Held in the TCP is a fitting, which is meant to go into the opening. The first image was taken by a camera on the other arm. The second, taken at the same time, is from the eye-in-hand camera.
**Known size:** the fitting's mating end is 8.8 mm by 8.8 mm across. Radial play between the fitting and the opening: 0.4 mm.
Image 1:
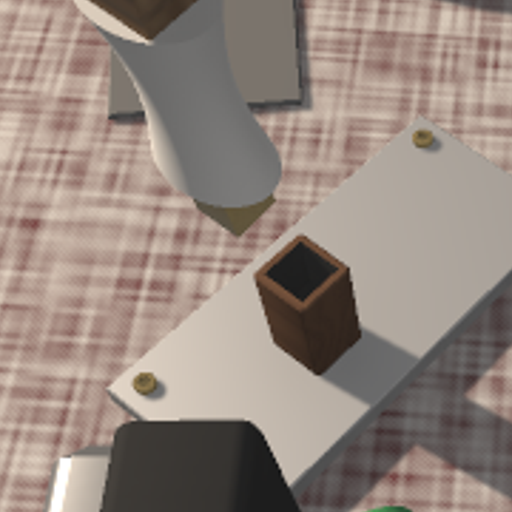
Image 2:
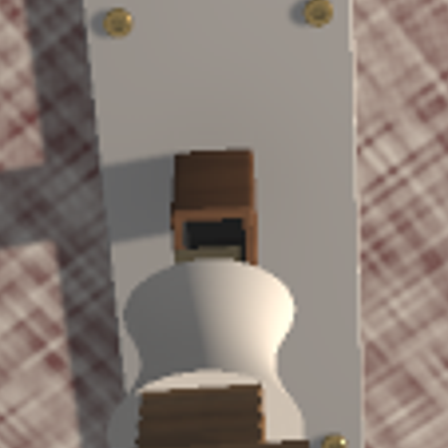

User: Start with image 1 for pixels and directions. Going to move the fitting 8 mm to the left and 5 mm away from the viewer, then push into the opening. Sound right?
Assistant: No. That move goes the wrong way. Tilt the fitting's rear end 4 deg to the right and 2 deg away from the viewer, pivoting on its tip. Shift the fitting 8 mm to the right and 5 mm away from the viewer. Then guide it straight in.

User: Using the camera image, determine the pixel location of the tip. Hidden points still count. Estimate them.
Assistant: (237, 206)

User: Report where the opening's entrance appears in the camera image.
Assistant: (301, 271)

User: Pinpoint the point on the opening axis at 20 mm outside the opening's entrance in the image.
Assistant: (284, 199)

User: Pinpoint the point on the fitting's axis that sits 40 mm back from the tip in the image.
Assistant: (157, 18)

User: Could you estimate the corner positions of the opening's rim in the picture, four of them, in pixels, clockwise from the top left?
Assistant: (263, 273), (300, 241), (338, 268), (302, 302)

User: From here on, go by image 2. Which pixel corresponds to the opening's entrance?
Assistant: (214, 247)

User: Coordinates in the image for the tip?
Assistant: (210, 276)

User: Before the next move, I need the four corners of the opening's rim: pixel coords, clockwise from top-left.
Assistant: (181, 221), (244, 217), (247, 273), (185, 276)

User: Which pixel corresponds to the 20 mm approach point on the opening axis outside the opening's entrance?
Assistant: (213, 310)

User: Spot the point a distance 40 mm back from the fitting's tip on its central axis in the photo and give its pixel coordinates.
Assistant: (206, 411)

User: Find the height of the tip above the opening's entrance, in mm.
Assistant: 26 mm

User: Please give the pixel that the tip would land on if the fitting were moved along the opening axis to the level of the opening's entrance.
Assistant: (212, 195)

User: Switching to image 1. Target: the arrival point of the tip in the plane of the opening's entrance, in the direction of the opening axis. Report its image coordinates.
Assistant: (266, 301)
